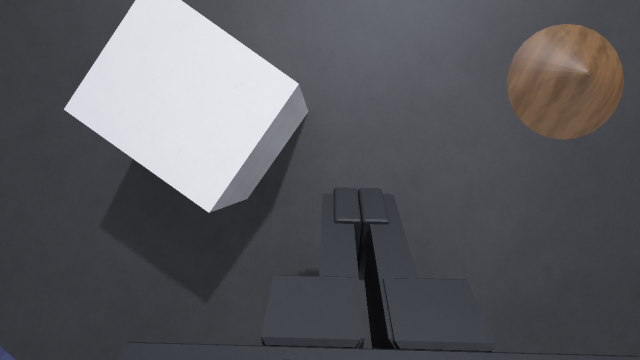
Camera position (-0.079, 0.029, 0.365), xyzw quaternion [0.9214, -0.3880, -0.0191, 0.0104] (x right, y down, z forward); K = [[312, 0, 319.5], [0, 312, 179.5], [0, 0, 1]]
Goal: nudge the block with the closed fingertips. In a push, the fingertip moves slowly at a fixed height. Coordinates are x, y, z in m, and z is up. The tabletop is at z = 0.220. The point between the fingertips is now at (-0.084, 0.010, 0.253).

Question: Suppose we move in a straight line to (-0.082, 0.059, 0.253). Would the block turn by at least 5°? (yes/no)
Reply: yes
